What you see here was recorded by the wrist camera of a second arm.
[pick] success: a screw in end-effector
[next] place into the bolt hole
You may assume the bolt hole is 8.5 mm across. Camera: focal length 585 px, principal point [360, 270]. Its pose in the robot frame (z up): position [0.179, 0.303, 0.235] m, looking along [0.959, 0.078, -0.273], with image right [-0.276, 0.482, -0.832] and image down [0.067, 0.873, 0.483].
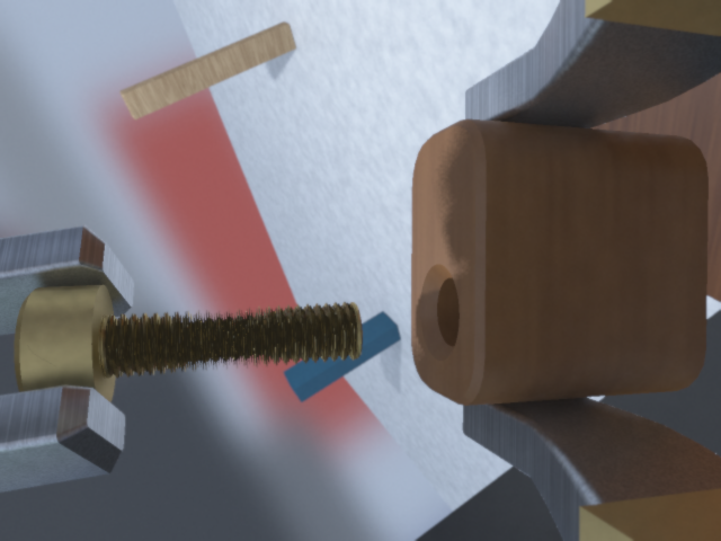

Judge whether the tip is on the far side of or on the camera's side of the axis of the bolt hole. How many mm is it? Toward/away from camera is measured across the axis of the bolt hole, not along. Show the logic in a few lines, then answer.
Tip at [356, 330], bolt hole at [438, 312]
Gap along the axis ≈ 8.0 mm
Pushed straight in, it lands at [412, 328]
Its miss has a component of 26.8 px away from the camera
Scale that way ≈ 2.9 px/mm
Offset = 26.8 / 2.9 = 9.2 mm
Final answer: far side, 9.2 mm

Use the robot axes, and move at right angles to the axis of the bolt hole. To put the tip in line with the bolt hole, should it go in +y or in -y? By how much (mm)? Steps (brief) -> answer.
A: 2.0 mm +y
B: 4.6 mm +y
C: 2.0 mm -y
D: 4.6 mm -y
Move down in the image ≈ -2.1 mm, along [-0.03, 0.87, 0.49]
Move away from the camera ≈ -9.2 mm, along [1.00, 0.02, 0.01]
y: -2.1 × 0.87 + -9.2 × 0.02 = -2.0 mm
Final answer: C

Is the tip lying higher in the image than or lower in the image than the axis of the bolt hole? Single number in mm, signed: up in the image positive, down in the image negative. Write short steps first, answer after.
Tip at [356, 330], bolt hole at [438, 312]
Gap along the axis ≈ 8.0 mm
Pushed straight in, it lands at [412, 328]
Its miss has a component of 15.9 px down in the image
Scale that way ≈ 7.65 px/mm
Offset = 15.9 / 7.65 = 2.1 mm
Final answer: -2.1

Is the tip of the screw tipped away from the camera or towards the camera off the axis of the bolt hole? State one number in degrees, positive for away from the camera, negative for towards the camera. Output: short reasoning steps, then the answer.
Tip at [356, 330]
30 mm back along its center line: [119, 345]
If it were straight, that would be at [117, 337]
The difference has a component of 1.6 px away from the camera
At about 1.01 px/mm, that's 1.6 / 1.01 = 1.6 mm
Its back end leans asin(1.6 / 30) = 3° that way, so its tip points towards the camera
Final answer: -3

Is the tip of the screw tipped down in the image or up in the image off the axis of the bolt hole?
up

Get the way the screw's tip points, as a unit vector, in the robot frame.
[-0.05, 0.45, -0.89]

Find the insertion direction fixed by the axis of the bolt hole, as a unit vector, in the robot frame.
[0.00, 0.49, -0.87]

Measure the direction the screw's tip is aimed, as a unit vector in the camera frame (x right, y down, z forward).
[0.97, -0.04, 0.23]

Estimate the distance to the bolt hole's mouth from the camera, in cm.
7.3 cm
